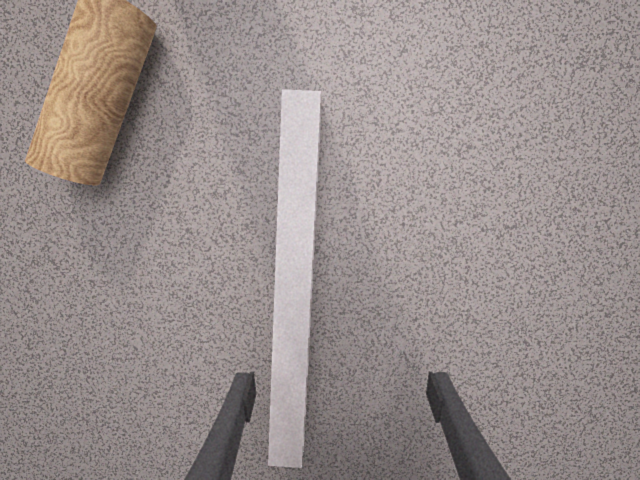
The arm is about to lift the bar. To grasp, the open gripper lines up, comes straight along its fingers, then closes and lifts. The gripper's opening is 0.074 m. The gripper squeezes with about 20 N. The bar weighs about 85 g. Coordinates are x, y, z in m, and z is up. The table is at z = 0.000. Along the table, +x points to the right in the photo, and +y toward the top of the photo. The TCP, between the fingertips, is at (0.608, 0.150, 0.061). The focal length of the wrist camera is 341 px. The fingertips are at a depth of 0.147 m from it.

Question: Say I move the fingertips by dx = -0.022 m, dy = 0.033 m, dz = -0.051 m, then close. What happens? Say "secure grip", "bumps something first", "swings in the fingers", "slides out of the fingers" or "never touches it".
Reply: secure grip
